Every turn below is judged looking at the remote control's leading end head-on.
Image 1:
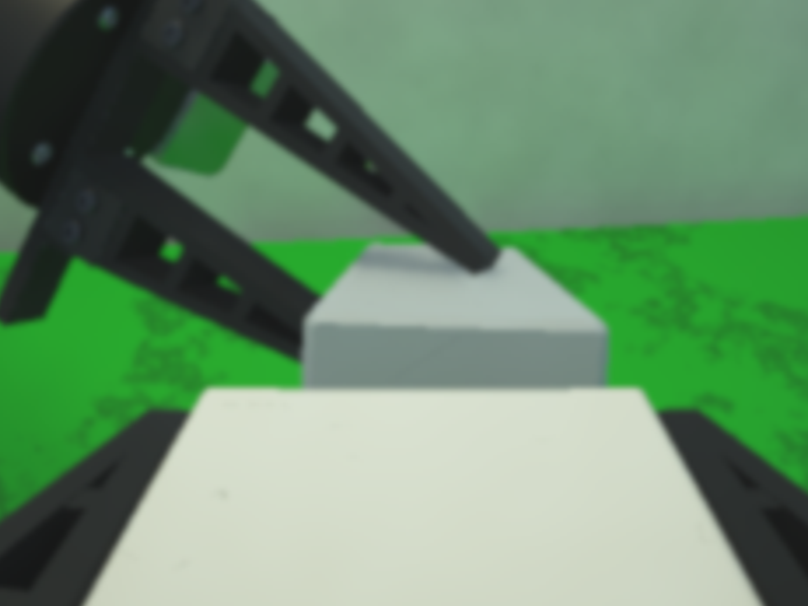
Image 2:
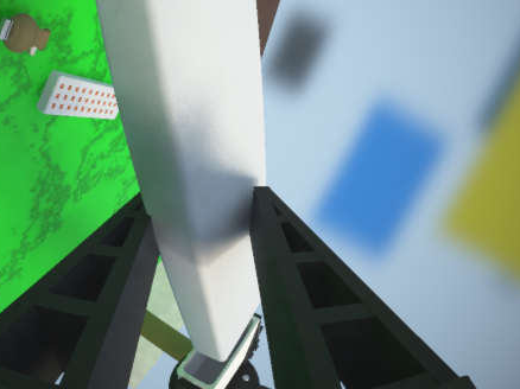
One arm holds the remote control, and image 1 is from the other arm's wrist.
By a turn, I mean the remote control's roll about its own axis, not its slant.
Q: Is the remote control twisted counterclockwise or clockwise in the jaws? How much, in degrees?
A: counterclockwise, 29°

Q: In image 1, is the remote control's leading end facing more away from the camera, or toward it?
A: toward

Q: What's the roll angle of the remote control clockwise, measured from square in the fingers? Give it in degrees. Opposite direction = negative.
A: -29
